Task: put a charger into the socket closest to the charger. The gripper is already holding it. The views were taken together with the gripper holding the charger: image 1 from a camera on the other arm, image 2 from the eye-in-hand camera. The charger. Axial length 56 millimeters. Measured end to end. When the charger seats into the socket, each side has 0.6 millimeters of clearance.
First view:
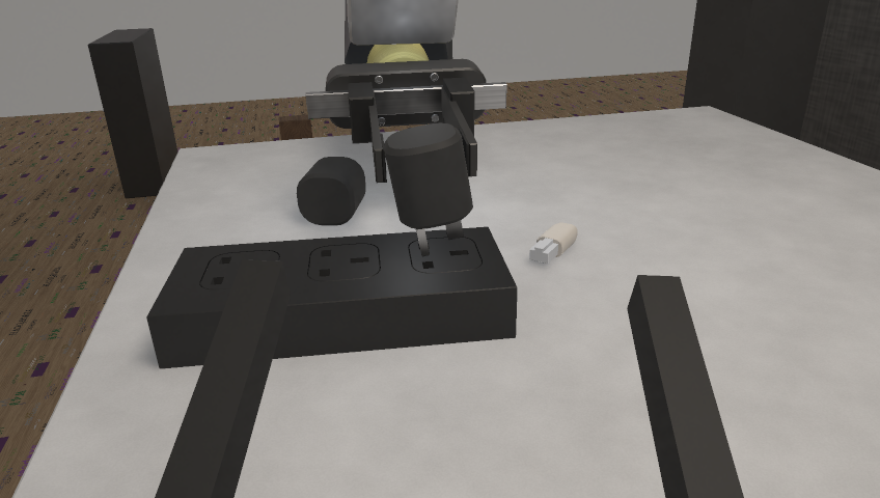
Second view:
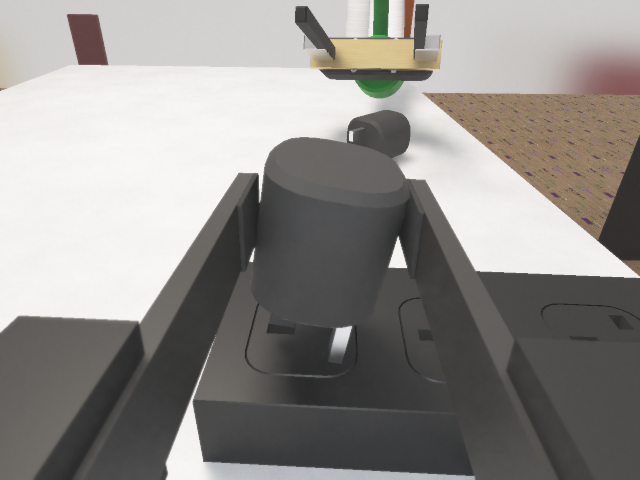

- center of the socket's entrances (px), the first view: [444, 253]
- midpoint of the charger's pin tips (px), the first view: [441, 240]
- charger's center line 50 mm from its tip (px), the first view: [423, 147]
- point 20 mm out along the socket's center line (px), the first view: [443, 217]
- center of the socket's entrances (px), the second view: [303, 329]
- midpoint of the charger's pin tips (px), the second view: [305, 326]
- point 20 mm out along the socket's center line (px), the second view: [303, 280]
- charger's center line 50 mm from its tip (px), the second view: [335, 182]
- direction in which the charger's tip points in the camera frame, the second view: [-0.17, 0.85, 0.50]
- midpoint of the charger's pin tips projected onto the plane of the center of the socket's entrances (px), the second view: [305, 339]
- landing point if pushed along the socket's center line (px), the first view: [441, 250]
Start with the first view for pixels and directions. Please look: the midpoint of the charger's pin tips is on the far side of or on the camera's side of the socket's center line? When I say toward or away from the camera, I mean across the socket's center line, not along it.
far side
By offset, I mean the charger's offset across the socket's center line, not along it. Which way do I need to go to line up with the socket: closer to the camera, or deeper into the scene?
Closer to the camera.
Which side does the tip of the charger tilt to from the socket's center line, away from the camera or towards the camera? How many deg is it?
away, 1.2°
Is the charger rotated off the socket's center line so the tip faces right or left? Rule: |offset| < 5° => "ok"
right
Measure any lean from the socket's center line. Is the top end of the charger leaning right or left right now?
Left
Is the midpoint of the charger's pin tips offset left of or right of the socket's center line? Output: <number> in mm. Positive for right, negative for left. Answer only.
-1.4
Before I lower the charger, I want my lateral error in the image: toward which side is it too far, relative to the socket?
The left.
